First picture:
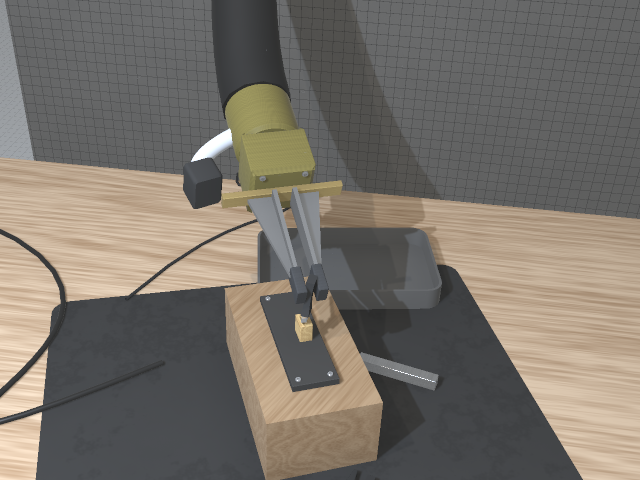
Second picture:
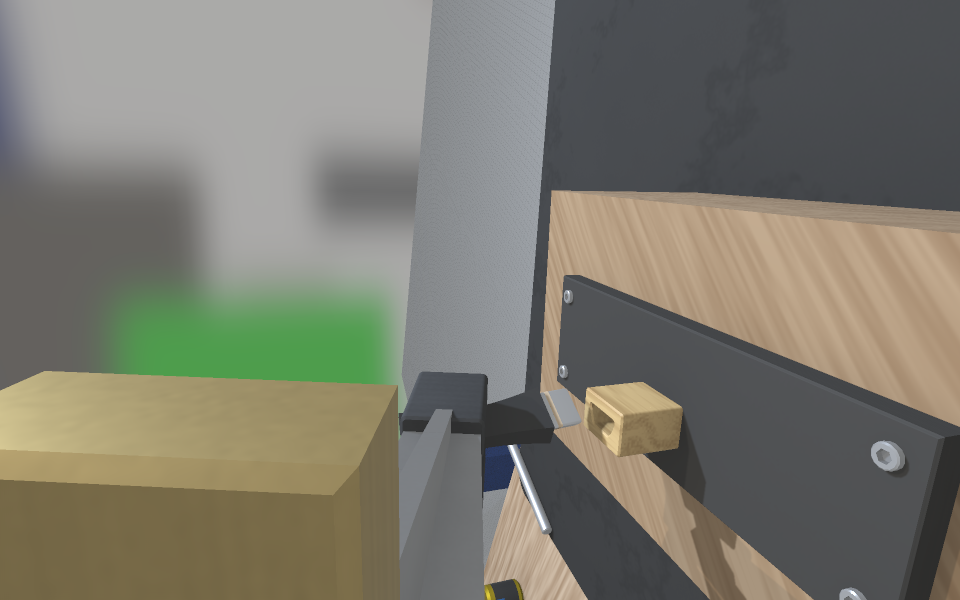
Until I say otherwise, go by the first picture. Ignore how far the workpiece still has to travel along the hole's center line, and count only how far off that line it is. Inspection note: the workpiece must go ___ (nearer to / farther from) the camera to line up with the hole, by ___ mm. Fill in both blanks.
Farther from, 5.3 mm
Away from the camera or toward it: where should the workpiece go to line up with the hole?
Away from it
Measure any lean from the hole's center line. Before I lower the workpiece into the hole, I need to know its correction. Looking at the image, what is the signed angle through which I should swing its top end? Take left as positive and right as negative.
6°
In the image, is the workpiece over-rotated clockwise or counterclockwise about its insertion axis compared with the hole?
clockwise
